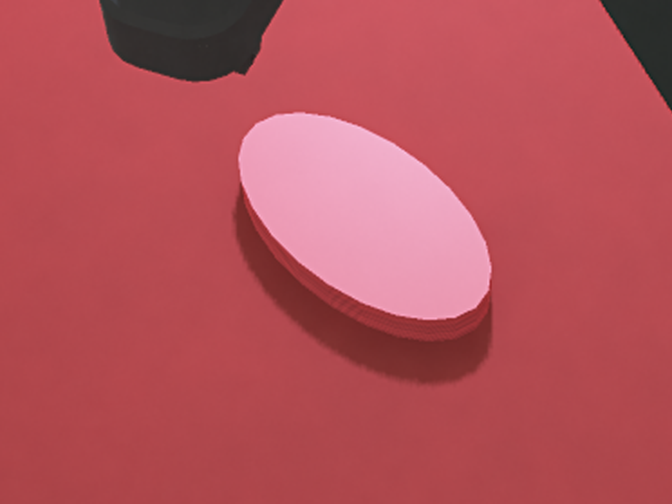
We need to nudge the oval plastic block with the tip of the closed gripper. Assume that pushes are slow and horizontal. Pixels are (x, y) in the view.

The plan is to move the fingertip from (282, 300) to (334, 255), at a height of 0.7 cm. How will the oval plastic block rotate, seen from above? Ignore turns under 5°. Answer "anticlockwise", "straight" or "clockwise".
straight
